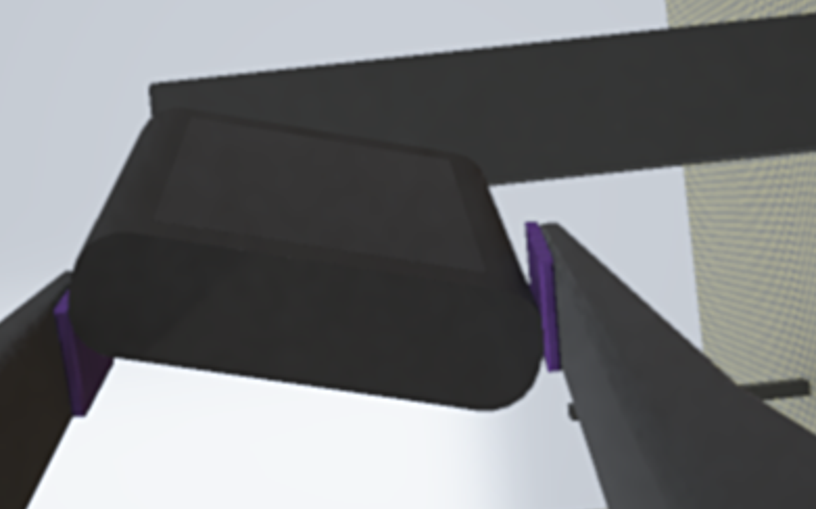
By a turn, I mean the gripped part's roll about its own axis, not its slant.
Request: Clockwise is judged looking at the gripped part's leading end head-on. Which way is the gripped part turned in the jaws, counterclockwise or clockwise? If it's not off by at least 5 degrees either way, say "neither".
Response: counterclockwise
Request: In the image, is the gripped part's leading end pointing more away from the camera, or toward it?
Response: away
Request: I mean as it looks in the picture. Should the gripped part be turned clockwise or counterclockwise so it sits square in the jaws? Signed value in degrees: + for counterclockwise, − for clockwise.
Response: 16
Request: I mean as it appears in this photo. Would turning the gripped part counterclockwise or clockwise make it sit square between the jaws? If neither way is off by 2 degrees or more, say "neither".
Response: counterclockwise
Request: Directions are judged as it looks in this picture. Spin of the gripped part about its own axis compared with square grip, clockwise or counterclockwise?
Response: clockwise
